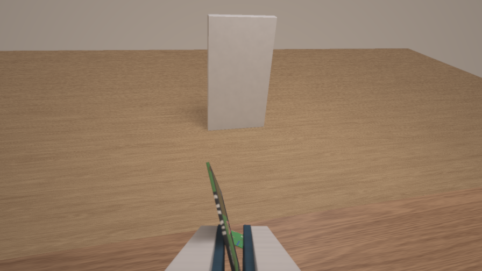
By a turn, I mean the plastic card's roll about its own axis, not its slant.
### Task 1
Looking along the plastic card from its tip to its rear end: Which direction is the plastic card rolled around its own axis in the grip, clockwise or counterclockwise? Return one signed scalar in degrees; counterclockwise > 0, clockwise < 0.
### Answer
-16
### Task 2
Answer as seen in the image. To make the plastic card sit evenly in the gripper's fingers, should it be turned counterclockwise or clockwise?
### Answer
clockwise
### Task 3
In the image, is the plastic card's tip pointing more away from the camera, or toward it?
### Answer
away
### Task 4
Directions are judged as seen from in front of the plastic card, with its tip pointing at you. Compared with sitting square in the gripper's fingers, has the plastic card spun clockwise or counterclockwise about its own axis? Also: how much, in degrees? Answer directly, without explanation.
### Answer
clockwise, 16 degrees
